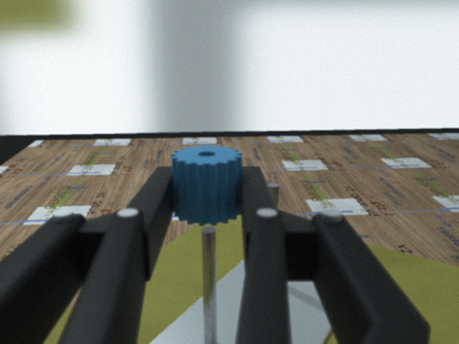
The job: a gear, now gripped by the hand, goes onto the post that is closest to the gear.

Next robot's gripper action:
It's lined up and straight, so push it straight on.

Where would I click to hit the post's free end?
(208, 229)

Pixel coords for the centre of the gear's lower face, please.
(207, 211)

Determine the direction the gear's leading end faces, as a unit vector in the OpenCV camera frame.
[0.00, 0.94, 0.33]

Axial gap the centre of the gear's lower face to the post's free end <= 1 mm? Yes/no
No

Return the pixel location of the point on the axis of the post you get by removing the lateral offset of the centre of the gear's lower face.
(208, 211)

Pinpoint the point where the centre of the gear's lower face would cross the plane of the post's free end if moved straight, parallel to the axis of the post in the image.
(208, 229)

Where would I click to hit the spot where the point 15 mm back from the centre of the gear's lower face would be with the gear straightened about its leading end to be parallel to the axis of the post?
(206, 169)
